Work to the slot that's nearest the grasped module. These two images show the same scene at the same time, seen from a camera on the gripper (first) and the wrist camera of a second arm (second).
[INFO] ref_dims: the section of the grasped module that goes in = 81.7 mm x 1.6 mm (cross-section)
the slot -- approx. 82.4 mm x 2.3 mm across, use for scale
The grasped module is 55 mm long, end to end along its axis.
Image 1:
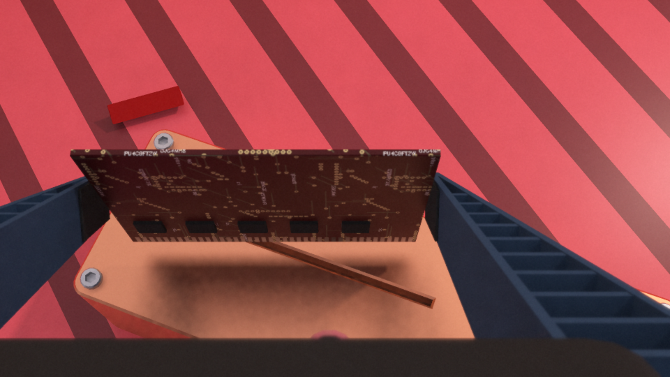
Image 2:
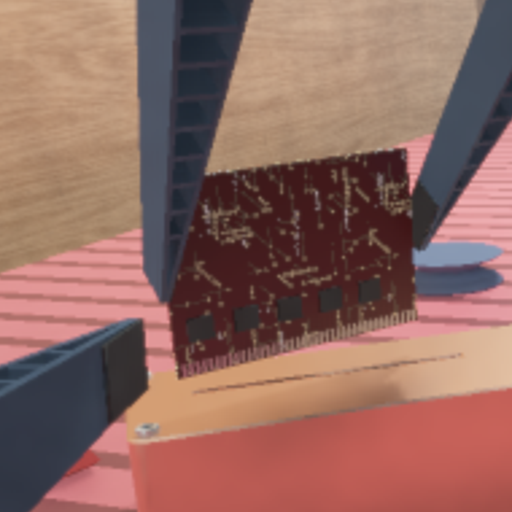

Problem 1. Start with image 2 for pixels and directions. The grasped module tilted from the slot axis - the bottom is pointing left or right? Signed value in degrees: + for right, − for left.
0
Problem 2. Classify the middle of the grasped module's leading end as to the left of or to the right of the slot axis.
Left
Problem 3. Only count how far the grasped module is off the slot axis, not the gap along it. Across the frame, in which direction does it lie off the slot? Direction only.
left
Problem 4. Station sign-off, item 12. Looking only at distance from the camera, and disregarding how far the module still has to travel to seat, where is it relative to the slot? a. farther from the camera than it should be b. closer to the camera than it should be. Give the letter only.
b
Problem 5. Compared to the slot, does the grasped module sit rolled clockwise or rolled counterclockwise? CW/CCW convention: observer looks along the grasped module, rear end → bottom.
Counterclockwise
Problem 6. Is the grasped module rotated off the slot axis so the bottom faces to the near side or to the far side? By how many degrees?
0 degrees
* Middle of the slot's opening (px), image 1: [301, 255]
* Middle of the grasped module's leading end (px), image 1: [274, 239]
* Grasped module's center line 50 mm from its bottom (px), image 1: [257, 163]
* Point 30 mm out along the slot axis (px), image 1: [296, 218]
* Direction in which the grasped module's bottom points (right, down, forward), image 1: [0.00, 0.41, 0.91]
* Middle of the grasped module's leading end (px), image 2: [305, 347]
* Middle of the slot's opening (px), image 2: [332, 373]
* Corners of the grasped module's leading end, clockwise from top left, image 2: [182, 377], [410, 320], [413, 321], [185, 378]
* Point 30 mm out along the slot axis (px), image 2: [324, 277]
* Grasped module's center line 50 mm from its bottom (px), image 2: [290, 181]
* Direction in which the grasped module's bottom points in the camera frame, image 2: [0.04, 0.96, 0.29]
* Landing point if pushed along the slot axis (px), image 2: [308, 377]
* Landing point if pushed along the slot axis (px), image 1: [276, 250]
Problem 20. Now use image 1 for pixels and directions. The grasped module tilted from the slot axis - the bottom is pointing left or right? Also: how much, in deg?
0 degrees
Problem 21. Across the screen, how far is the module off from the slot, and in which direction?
6.9 mm to the left
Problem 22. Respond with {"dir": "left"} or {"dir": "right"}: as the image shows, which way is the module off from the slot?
{"dir": "left"}
